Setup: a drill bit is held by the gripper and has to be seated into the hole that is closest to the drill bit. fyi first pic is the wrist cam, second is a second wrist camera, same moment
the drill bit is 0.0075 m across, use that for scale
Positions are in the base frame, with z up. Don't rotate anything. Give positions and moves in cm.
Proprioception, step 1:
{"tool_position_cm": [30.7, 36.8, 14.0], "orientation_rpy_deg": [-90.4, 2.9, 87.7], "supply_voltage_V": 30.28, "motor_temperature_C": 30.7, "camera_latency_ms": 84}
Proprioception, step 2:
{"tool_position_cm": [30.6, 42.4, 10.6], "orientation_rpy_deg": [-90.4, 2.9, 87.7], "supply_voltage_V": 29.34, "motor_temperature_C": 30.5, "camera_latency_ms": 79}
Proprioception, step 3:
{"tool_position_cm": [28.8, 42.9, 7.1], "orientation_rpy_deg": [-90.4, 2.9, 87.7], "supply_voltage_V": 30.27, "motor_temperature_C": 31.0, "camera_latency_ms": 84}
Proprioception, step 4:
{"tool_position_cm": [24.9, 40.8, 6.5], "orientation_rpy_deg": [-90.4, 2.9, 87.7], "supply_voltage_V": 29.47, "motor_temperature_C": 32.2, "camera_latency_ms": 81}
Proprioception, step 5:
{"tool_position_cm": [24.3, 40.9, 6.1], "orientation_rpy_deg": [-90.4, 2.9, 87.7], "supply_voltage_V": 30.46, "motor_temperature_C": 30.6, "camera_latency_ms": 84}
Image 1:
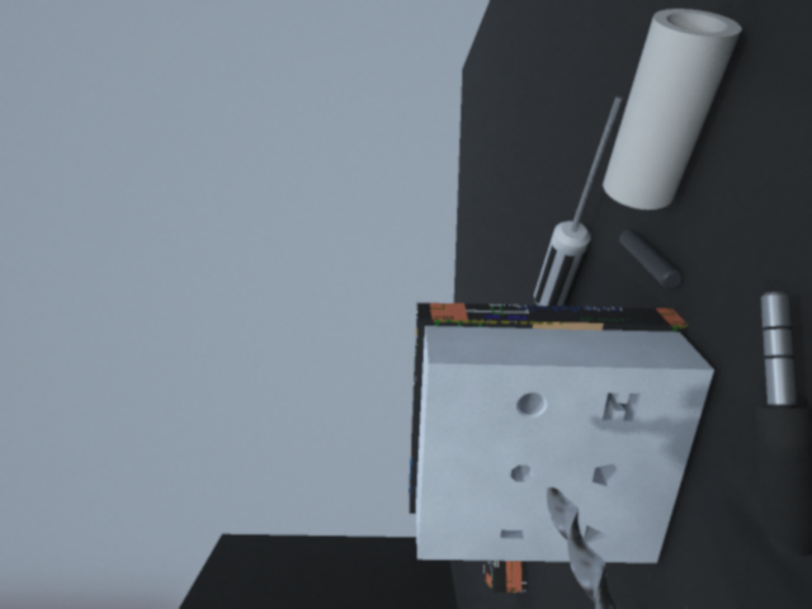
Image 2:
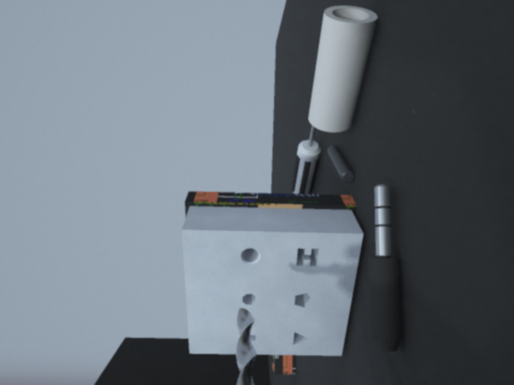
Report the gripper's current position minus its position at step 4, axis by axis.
[-0.6, 0.1, -0.4]

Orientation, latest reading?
[-90.4, 2.9, 87.7]
